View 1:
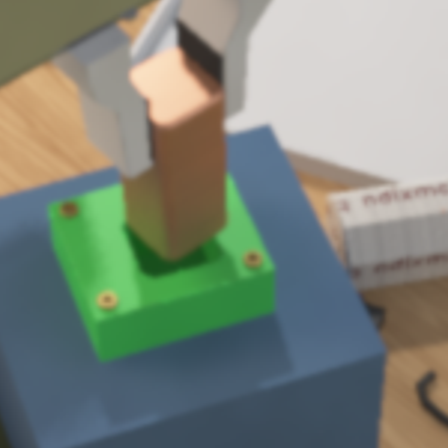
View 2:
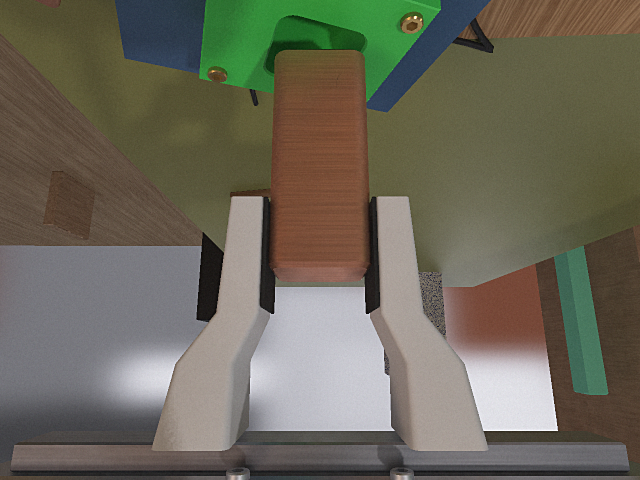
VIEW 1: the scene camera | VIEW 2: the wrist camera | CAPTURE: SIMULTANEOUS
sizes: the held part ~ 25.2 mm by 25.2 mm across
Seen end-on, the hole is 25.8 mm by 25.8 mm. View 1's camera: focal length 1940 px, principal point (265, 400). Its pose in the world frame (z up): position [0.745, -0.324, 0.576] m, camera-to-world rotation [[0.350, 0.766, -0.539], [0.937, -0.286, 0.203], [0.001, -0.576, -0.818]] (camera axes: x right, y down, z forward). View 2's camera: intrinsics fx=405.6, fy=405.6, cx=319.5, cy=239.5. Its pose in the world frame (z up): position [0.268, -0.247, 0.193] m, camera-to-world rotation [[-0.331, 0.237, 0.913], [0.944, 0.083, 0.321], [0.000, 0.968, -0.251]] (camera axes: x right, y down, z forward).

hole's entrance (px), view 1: (171, 239)
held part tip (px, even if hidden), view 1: (176, 222)
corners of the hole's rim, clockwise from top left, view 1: (119, 220), (197, 199), (224, 257), (145, 280)
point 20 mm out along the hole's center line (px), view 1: (169, 197)
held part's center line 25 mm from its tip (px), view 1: (173, 168)
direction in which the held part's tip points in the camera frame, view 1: [0.00, 0.58, 0.82]
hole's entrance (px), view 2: (313, 56)
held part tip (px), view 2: (319, 76)
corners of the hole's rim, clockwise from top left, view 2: (282, 13), (370, 37), (337, 89), (262, 73)
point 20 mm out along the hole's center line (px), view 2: (313, 115)
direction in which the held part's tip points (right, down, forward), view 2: [0.00, -0.97, 0.25]
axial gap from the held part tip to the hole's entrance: 6.7 mm
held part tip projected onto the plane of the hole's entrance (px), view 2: (319, 56)
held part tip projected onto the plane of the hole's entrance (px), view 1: (177, 236)
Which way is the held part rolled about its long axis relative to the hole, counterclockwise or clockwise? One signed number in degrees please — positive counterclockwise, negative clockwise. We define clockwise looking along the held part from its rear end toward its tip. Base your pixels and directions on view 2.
19
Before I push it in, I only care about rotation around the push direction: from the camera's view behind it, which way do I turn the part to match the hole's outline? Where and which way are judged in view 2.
Clockwise
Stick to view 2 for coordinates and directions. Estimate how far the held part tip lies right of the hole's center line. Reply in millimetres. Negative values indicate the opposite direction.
2.0
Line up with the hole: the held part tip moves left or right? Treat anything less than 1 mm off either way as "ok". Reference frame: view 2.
left
